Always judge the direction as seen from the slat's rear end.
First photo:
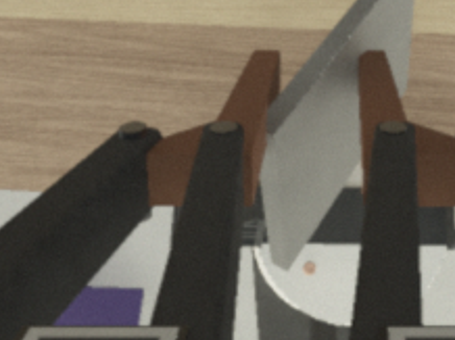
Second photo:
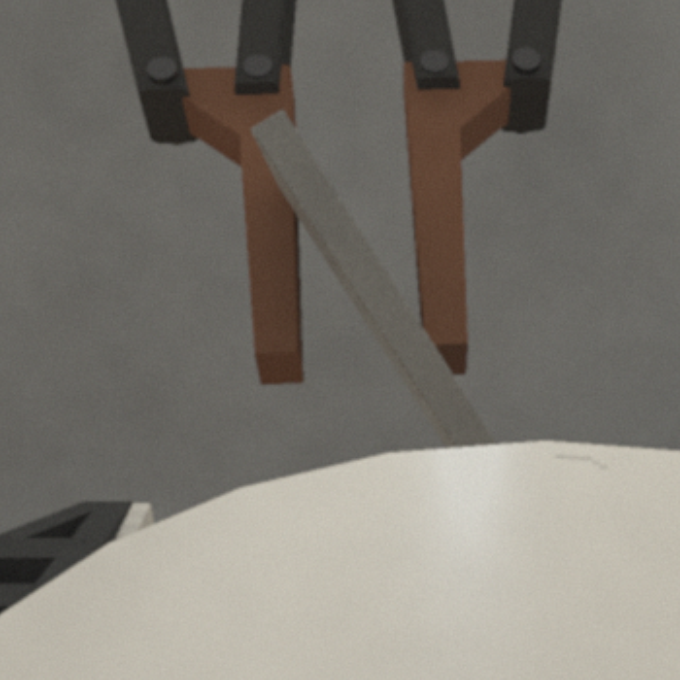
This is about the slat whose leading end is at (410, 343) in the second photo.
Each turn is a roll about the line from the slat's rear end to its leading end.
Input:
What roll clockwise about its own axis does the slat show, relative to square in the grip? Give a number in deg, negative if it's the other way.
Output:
29

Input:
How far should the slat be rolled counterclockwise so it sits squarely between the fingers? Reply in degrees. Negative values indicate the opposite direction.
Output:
29
